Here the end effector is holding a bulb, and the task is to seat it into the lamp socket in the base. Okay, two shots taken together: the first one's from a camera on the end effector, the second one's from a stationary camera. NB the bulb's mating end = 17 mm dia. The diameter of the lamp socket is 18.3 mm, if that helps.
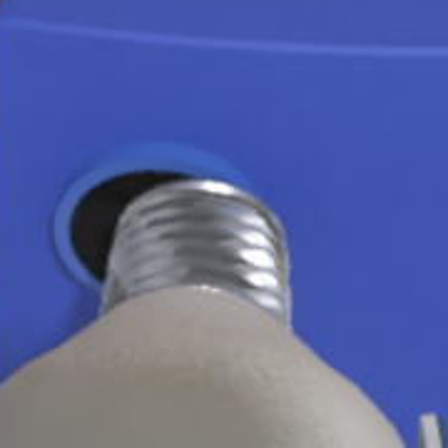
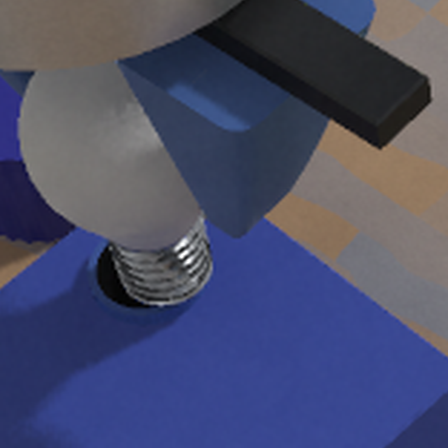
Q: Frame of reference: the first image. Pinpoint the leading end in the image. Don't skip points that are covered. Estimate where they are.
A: [200, 239]
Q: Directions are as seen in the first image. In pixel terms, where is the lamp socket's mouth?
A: [160, 239]
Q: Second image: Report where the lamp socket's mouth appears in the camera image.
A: [147, 266]
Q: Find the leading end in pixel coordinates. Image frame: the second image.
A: [166, 270]
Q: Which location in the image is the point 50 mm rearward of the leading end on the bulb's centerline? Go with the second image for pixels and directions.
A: [113, 81]
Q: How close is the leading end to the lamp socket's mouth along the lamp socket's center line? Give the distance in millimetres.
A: 1.1 mm
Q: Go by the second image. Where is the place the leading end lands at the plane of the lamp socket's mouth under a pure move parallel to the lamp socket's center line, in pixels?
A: [168, 274]
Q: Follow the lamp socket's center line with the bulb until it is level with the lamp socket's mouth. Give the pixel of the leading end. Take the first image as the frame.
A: [201, 233]
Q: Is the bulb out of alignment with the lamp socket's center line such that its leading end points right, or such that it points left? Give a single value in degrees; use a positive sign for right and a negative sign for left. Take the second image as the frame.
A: 0
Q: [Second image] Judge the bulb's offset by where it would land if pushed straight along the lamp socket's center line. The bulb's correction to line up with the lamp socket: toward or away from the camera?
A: Away
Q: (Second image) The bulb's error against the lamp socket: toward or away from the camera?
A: Toward
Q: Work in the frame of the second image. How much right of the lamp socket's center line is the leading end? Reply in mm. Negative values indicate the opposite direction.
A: +3.1
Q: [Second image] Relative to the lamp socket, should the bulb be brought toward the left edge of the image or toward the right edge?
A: It should be brought toward the left edge.
